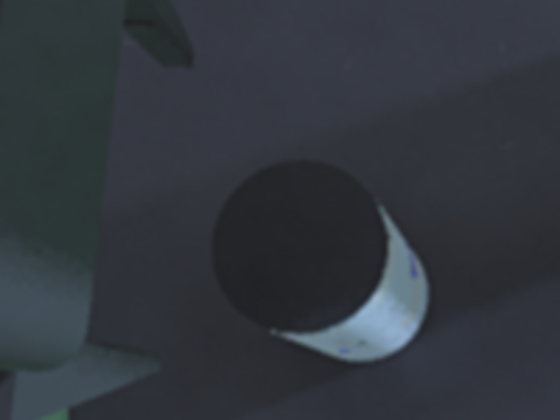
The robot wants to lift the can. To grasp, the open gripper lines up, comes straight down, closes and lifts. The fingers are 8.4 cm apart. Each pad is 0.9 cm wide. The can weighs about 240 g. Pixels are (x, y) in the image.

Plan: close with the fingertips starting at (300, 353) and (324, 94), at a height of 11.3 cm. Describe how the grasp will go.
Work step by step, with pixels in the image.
Way in: clear.
The fingers overlap it by 2.1 cm from their tips.
Width at the pads: 5.4 cm
Once gripped, the pads press on it head-on.
Weight: about 240 g
Center of mass: (336, 274), 0.1 cm horizontally from the middle of where it's gripped
The pads can hold that.
Answer: It's held firmly, and lifts cleanly.
